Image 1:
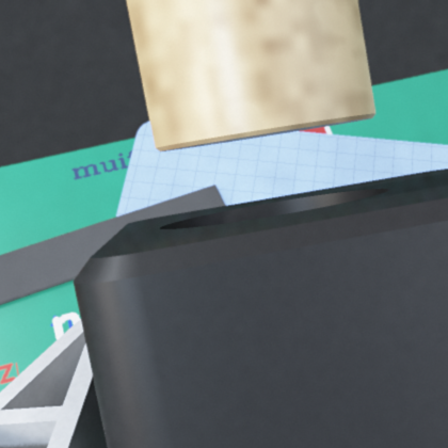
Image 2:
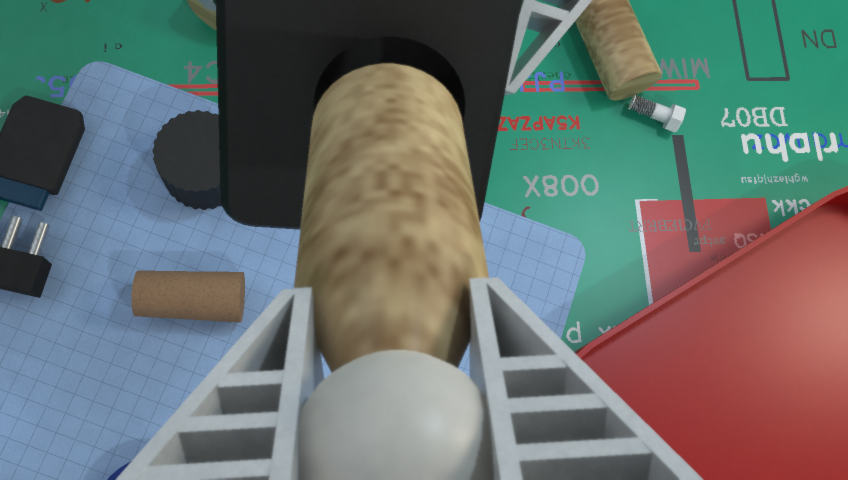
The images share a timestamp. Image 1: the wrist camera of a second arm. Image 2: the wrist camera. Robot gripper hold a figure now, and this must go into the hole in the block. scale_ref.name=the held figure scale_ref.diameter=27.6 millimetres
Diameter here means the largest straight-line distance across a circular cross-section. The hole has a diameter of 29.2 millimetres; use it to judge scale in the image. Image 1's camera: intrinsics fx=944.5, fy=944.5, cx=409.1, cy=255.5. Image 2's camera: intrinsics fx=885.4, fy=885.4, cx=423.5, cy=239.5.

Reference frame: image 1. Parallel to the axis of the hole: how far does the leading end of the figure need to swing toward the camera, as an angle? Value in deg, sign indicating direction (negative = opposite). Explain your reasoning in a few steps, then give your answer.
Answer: Leading end at (267, 134)
10 mm back along its center line: (253, 54)
If it were straight, that would be at (253, 54)
The difference has a component of 0.1 px toward the camera
At about 0.83 px/mm, that's 0.1 / 0.83 = 0.1 mm
Its tail end leans asin(0.1 / 10) = 1° that way, so its leading end points away from the camera
=> +1
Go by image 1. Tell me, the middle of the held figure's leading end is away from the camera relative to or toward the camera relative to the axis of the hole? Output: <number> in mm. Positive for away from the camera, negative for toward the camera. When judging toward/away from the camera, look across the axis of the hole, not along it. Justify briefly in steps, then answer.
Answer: Image 1: leading end at (267, 134), hole at (276, 207)
Image 2: leading end at (387, 131), hole at (389, 108)
Let g be the gap along the axis, d the offset away from image 1's camera, and s the offset to the right in image 1
s ≈ 0.6 mm
In image 1 it looks 9.2 mm out along the axis: 1.0 g + 0.06 d = 9.2
In image 2 it looks 4.3 mm out along the axis: 0.47 g + 0.87 d - 0.18 s = 4.3
Solving: g = 9.2 mm, d = 0.1 mm
=> +0.1
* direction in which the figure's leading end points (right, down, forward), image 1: [0.16, 0.98, 0.14]
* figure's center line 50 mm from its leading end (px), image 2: (392, 308)
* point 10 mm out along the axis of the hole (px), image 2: (390, 133)
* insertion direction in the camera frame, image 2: [-0.05, -0.59, 0.80]
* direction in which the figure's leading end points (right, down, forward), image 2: [-0.05, -0.59, 0.81]
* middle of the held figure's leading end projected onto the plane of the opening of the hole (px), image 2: (386, 108)
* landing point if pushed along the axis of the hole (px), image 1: (280, 207)
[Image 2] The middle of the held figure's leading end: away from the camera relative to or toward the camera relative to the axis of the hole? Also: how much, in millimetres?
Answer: away, 0.1 mm
